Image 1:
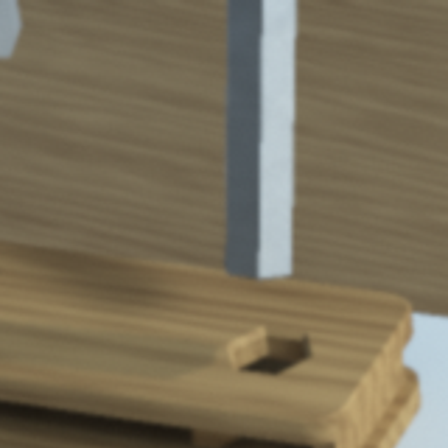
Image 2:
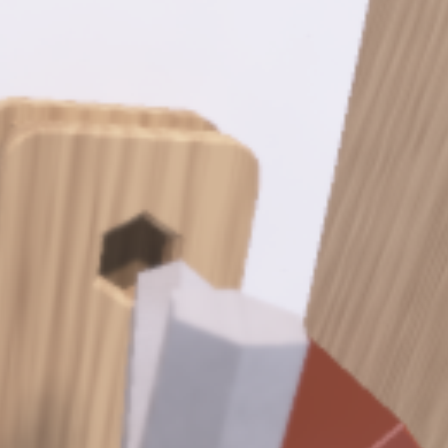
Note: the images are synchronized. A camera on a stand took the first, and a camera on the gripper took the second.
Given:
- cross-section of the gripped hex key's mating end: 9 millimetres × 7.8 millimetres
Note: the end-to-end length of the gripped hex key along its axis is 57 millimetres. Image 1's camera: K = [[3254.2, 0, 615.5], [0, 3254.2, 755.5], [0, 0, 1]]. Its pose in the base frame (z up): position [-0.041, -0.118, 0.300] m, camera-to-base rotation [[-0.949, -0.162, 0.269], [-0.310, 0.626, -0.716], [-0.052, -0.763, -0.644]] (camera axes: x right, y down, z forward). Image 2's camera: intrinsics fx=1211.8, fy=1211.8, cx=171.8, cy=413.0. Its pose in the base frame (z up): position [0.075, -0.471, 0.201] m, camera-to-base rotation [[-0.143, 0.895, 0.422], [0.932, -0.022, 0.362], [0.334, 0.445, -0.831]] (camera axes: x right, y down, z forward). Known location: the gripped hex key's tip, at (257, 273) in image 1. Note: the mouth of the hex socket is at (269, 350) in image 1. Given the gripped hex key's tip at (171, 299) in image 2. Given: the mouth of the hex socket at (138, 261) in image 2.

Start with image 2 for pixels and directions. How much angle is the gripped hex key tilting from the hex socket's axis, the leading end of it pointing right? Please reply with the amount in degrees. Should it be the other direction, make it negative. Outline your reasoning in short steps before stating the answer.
Leading end at (171, 299)
30 mm back along its center line: (173, 425)
If it were straight, that would be at (292, 432)
The difference has a component of 113.0 px left
At about 11.47 px/mm, that's 113.0 / 11.47 = 9.9 mm
Its tail end leans asin(9.9 / 30) = 19° that way, so its leading end points right
Answer: 19

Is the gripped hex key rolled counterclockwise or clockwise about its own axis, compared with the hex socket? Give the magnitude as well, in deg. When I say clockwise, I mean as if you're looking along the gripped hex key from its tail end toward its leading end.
Clockwise, 3 deg

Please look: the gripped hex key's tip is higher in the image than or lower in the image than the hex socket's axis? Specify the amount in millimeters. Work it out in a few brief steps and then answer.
Leading end at (171, 299), hex socket at (138, 261)
Gap along the axis ≈ 11.1 mm
Pushed straight in, it lands at (138, 262)
Its miss has a component of 1.5 px toward the bottom of the picture
Scale that way ≈ 8.46 px/mm
Offset = 1.5 / 8.46 = 0.2 mm
Answer: Lower, 0.2 mm

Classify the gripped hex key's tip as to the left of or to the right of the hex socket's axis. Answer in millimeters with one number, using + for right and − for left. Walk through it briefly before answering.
Leading end at (171, 299), hex socket at (138, 261)
Gap along the axis ≈ 11.1 mm
Pushed straight in, it lands at (138, 262)
Its miss has a component of 0.2 px left
Scale that way ≈ 8.62 px/mm
Offset = 0.2 / 8.62 = 0.0 mm
Answer: 0.0

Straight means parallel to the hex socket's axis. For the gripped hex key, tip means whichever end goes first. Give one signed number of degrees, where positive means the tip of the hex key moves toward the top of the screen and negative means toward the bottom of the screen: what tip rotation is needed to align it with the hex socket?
3

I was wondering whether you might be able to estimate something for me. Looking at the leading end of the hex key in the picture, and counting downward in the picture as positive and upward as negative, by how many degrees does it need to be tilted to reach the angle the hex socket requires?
-3°

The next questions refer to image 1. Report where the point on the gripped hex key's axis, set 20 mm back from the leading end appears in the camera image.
(259, 109)

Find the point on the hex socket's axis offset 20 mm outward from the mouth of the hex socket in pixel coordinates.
(249, 210)

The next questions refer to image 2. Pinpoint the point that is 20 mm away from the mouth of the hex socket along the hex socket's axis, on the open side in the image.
(202, 331)

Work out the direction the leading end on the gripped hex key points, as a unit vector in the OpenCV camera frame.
[-0.01, -0.43, 0.90]

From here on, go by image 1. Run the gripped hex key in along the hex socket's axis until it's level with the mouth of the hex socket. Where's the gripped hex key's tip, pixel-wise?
(268, 350)

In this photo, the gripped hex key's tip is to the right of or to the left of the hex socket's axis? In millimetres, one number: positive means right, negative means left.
-0.2

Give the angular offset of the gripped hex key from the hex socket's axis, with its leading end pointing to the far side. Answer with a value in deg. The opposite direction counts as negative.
-17

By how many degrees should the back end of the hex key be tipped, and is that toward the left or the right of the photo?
9°, toward the left.

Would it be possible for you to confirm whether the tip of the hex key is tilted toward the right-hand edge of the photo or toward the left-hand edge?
It is tilted toward the left-hand edge.
